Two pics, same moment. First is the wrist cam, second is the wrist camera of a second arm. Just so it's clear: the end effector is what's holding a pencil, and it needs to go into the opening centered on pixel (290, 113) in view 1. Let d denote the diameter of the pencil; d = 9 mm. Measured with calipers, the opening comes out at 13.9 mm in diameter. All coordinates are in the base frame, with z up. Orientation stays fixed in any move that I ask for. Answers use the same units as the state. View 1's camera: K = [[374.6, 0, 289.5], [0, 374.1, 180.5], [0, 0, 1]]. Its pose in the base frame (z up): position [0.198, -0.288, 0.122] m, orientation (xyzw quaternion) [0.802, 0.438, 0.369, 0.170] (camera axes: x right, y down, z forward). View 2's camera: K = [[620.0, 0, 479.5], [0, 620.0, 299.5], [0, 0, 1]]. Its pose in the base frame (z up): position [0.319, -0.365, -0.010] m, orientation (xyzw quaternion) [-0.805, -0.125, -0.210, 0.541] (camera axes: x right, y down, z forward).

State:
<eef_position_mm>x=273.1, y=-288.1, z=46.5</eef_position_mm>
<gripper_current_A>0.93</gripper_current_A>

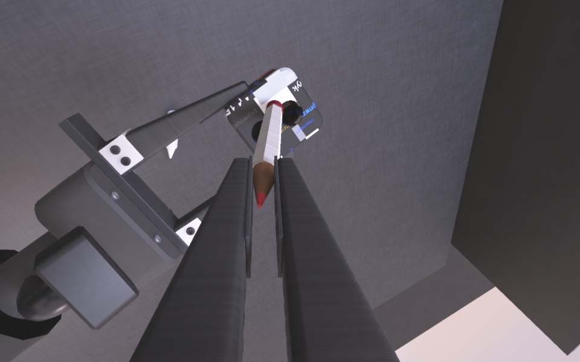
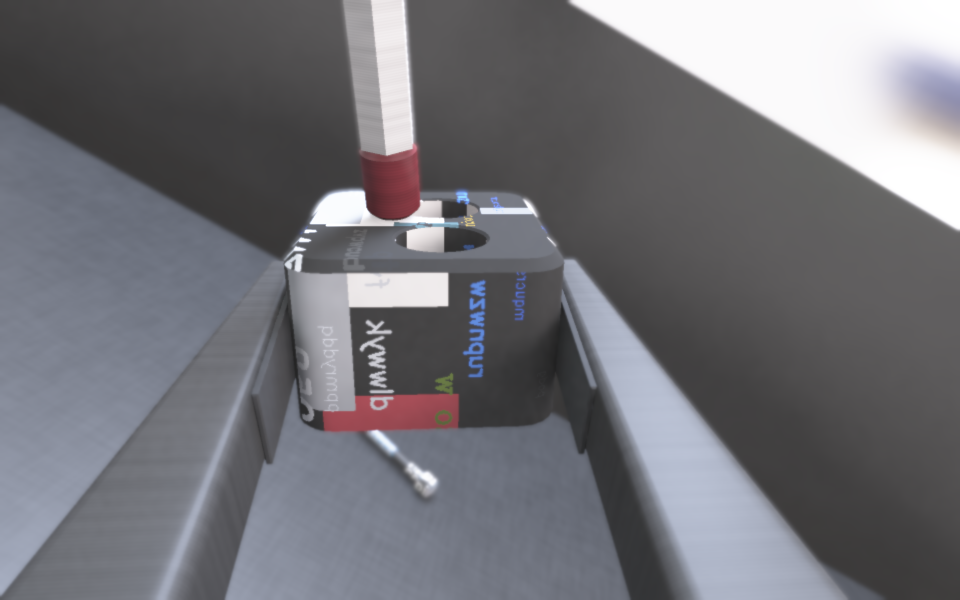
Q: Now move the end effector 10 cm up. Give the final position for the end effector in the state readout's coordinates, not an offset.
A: x=273.1, y=-288.1, z=146.5
